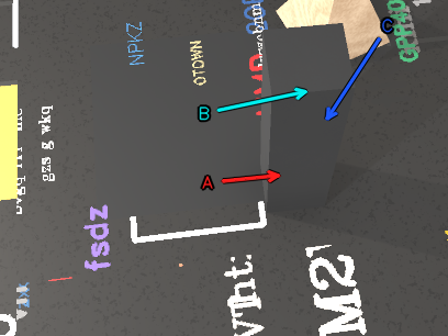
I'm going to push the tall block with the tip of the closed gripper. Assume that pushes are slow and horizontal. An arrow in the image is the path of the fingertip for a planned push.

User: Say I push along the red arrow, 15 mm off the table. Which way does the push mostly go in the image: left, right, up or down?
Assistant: right

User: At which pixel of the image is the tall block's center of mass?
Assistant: (298, 133)

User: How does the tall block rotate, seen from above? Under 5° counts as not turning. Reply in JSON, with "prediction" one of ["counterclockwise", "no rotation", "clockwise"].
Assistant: {"prediction": "no rotation"}
